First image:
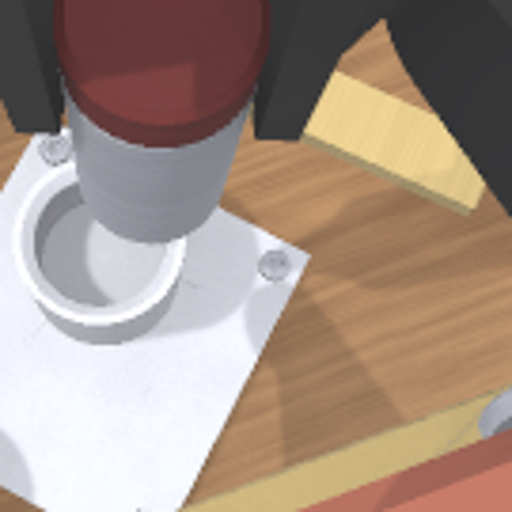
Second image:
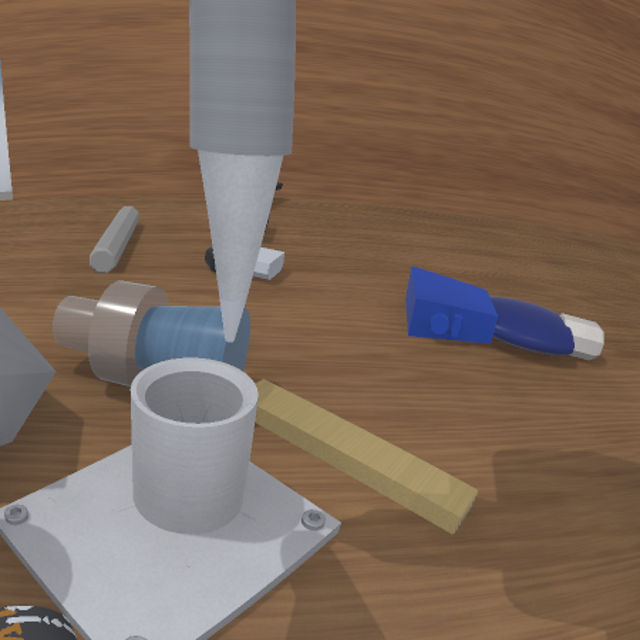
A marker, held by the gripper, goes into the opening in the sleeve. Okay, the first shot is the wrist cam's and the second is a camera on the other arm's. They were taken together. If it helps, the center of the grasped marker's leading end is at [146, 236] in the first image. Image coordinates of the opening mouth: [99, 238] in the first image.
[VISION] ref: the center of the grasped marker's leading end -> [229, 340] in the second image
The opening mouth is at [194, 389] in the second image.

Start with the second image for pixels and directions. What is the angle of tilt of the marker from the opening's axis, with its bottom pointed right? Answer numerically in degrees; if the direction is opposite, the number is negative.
-1

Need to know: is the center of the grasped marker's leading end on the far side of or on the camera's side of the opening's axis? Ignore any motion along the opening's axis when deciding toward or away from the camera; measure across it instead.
Camera's side

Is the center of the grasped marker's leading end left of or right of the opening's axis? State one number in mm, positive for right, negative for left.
+7
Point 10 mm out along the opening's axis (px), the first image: [97, 226]
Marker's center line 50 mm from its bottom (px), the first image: [153, 149]
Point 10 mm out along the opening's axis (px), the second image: [196, 351]
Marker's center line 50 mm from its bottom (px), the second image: [242, 94]
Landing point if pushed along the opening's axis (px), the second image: [224, 402]
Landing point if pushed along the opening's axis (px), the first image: [146, 254]

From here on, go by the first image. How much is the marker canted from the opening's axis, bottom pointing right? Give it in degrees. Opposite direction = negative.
-1
